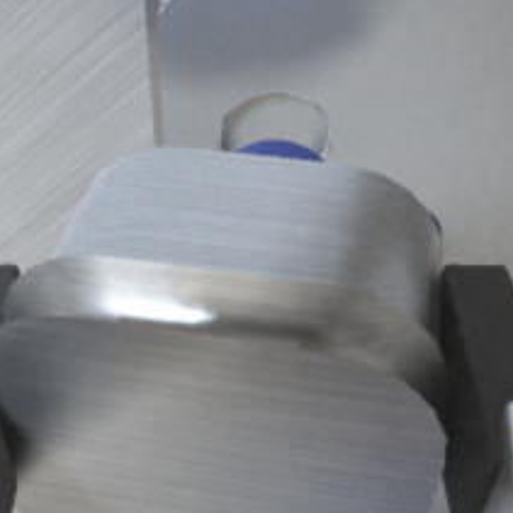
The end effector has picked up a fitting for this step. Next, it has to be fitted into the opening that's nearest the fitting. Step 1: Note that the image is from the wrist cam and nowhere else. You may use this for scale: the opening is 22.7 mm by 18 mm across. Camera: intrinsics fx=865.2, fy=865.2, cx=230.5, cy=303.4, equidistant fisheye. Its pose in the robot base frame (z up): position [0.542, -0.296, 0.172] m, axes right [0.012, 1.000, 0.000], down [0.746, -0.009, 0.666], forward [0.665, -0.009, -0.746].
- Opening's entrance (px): x=275, y=142
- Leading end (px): x=279, y=189
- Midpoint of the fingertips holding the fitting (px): x=230, y=320
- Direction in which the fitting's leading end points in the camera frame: [0.19, -0.66, 0.72]
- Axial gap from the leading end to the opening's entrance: 30 mm
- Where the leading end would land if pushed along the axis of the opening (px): x=273, y=106

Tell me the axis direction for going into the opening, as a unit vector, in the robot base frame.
[0.00, 0.00, -1.00]

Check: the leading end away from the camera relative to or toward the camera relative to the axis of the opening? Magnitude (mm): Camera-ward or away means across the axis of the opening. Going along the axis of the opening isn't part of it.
9 mm toward

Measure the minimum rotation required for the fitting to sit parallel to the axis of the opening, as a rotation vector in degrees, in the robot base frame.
[-11, -1, 0]

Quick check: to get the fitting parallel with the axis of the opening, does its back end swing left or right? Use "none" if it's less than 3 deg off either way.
Right

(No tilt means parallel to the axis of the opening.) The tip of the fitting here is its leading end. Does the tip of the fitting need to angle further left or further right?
Further left
